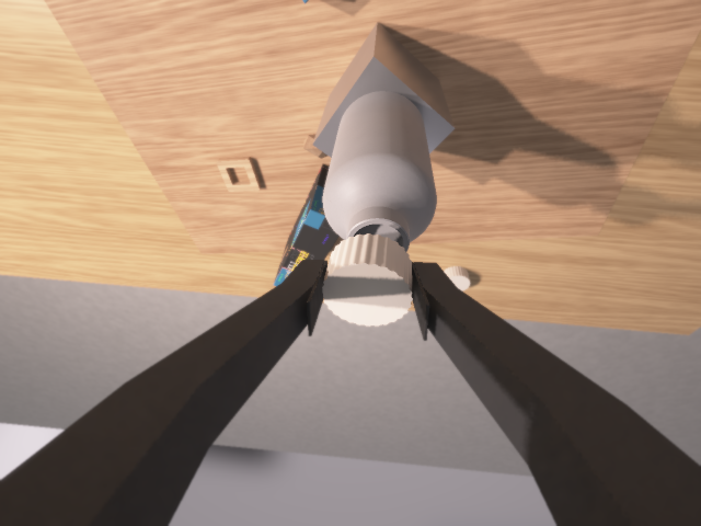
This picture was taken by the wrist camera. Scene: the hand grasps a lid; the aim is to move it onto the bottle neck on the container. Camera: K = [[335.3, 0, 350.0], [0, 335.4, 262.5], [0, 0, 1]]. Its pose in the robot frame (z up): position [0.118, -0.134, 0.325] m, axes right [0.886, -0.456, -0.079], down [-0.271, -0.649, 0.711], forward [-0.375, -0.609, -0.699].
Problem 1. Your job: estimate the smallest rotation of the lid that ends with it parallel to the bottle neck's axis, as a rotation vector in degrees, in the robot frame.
[5, 1, 0]

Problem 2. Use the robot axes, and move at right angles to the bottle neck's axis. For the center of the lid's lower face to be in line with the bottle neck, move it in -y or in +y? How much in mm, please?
2 mm -y

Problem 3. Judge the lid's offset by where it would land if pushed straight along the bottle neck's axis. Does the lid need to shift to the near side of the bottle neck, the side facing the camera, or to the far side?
far

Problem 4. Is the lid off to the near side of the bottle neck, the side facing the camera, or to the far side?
near

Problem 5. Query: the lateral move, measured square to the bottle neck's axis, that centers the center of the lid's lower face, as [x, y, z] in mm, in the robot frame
[1.9, -2.5, 0.0]

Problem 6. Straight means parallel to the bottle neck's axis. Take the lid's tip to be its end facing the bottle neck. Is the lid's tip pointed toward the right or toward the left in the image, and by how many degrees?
Toward the right, 3°

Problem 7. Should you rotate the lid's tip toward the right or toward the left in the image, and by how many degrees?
Toward the left, 3°

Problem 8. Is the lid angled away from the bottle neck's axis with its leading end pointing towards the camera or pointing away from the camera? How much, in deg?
4° away

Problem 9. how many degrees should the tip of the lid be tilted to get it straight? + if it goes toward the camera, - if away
+4°
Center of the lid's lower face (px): [370, 267]
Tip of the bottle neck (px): [377, 244]
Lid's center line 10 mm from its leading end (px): [368, 283]
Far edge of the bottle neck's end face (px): [376, 265]
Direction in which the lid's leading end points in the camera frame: [0.13, -0.66, 0.74]
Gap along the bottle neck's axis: 16 mm
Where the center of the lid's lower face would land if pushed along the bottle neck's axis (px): [371, 241]
